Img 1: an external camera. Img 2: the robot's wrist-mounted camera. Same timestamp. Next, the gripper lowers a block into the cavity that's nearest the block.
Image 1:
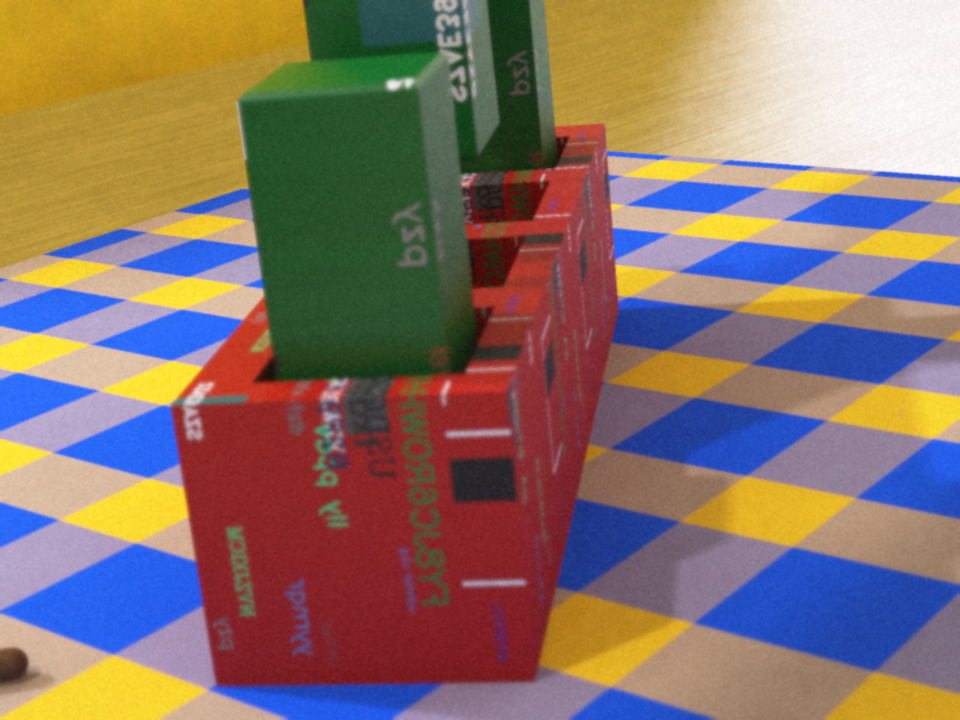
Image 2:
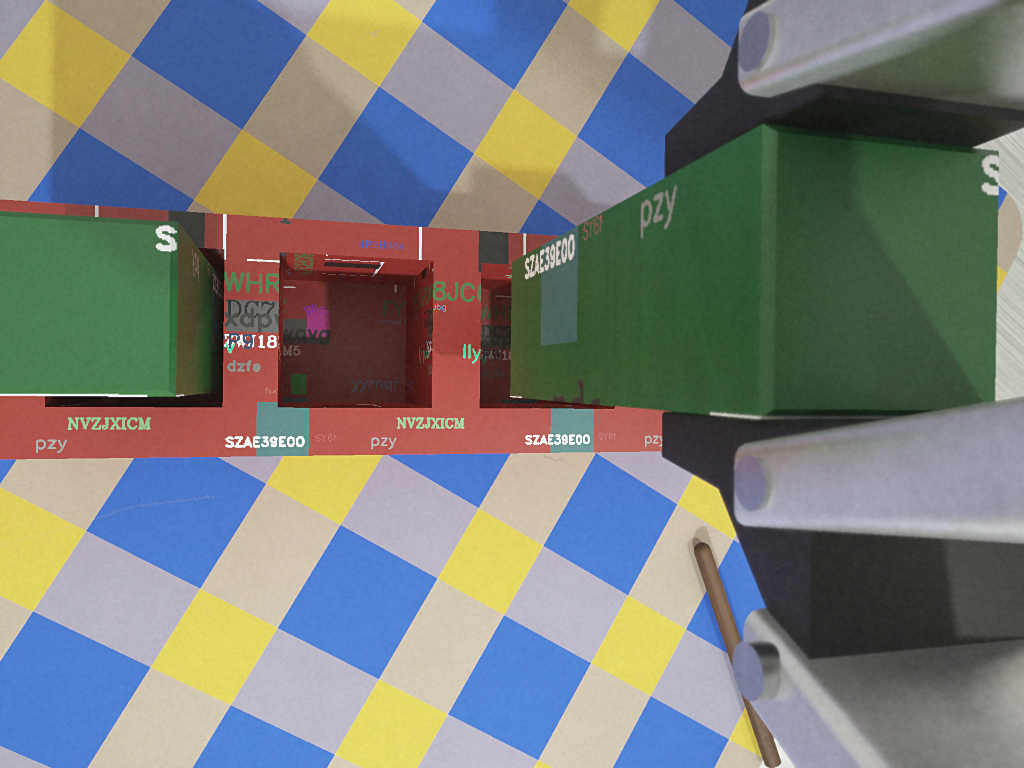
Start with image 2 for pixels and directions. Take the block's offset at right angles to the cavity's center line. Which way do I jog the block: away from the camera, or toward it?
away
